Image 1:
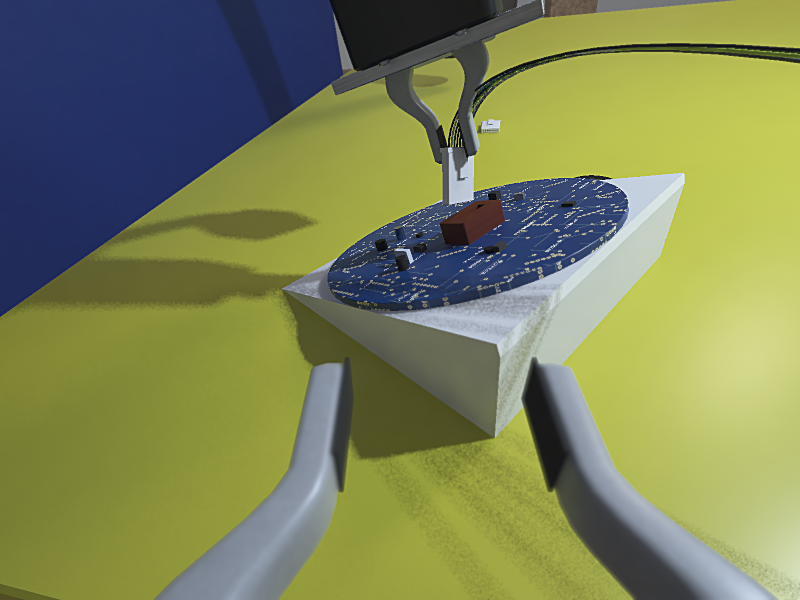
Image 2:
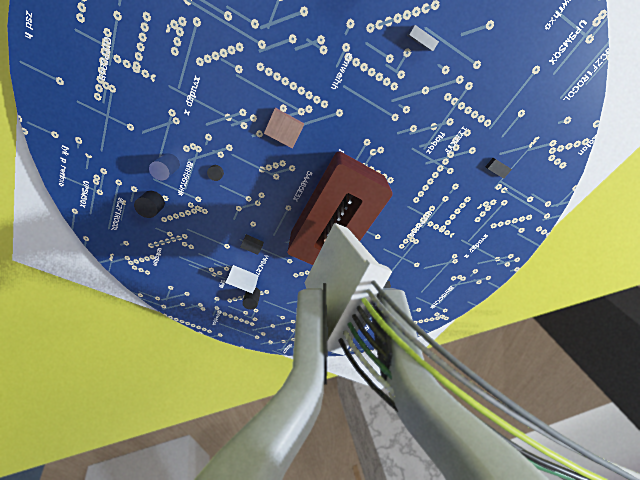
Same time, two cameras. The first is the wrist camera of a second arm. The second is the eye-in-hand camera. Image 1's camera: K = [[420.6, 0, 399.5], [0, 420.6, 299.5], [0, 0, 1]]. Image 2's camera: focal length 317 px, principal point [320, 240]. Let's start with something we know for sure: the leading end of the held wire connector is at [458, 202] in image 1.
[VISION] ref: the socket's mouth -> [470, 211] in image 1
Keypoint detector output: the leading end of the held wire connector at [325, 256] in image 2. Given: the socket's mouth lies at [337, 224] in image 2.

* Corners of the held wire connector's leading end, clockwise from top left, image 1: [442, 204], [466, 200], [473, 200], [449, 205]
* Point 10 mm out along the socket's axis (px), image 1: [465, 192]
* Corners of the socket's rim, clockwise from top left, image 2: [347, 192], [363, 200], [328, 253], [313, 246]
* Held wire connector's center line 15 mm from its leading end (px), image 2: [340, 283]
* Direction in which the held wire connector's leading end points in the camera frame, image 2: [-0.21, -0.37, 0.91]
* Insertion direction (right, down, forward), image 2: [0.01, -0.52, 0.85]
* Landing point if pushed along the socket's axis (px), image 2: [325, 241]
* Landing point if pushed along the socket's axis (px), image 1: [461, 216]
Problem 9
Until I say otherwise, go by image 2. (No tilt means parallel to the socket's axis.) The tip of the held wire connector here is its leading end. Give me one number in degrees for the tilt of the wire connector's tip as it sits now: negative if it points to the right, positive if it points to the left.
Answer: +13.3°
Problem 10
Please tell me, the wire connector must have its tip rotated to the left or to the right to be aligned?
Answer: To the right.
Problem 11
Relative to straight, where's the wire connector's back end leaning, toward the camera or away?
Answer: It's leaning toward the camera.
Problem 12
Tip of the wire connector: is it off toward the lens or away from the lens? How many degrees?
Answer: Away from the lens, 8.7°
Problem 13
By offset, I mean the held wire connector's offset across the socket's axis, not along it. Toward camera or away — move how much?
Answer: 5.5 mm toward the camera.
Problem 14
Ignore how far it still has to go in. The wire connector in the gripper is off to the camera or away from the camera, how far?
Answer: Away from the camera, 5.5 mm.
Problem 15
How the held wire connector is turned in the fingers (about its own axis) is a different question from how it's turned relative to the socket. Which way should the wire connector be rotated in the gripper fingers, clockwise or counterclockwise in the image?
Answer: Counterclockwise
